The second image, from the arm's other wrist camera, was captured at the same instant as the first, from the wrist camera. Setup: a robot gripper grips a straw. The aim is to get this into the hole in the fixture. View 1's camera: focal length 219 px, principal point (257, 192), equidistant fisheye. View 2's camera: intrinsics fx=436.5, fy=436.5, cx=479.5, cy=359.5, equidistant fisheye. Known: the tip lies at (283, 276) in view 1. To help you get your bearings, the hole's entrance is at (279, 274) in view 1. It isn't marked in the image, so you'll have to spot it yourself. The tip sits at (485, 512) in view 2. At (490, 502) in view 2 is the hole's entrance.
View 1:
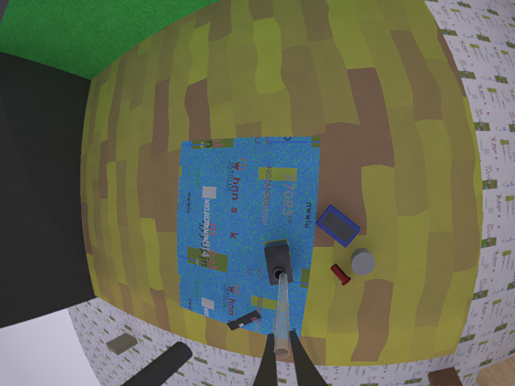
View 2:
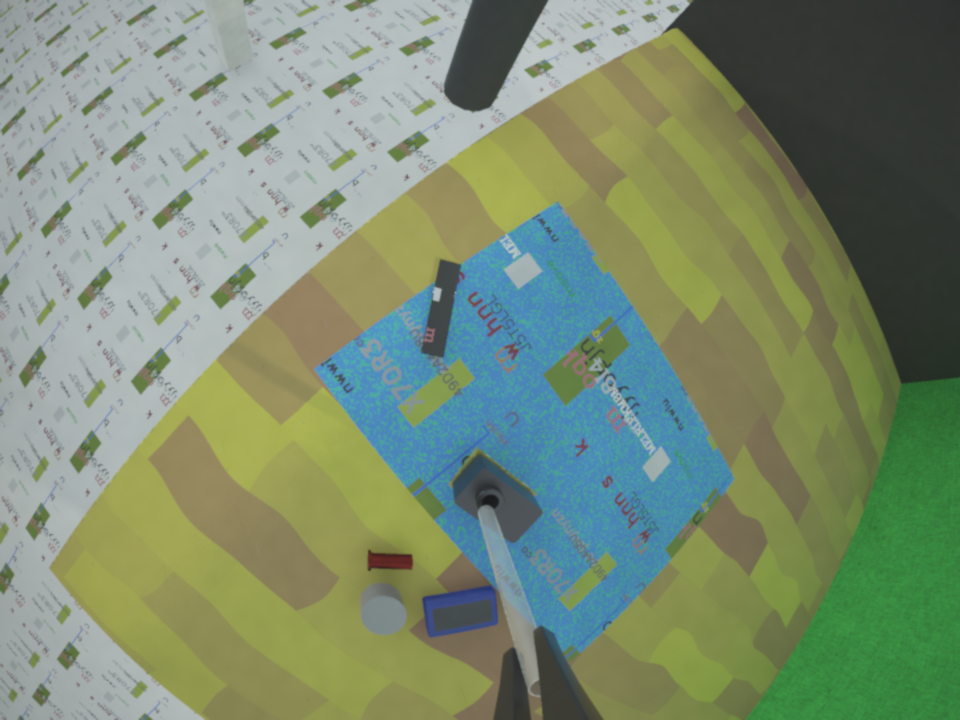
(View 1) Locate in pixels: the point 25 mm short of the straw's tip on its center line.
(283, 283)
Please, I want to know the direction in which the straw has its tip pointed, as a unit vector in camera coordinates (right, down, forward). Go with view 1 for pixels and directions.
[0.11, 0.02, 0.99]
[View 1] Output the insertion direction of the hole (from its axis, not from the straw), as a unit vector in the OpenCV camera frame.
[0.09, 0.04, 1.00]
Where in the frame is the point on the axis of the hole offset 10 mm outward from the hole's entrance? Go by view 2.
(492, 508)
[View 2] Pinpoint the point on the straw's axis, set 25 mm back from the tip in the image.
(491, 529)
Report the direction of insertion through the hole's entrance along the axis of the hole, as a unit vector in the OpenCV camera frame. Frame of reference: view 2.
[-0.11, -0.11, 0.99]
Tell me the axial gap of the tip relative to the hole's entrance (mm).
8.2
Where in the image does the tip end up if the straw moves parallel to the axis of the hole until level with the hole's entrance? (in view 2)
(484, 507)
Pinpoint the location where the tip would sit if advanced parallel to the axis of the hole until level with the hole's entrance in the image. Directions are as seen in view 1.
(283, 274)
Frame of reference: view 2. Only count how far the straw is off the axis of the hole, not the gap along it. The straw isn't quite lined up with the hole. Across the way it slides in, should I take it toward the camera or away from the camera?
toward
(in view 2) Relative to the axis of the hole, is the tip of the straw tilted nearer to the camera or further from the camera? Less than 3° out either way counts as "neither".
neither
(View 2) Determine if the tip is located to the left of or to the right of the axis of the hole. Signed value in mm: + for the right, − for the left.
-4.9
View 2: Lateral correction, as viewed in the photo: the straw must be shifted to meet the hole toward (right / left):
Right
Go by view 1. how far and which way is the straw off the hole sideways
5.6 mm right
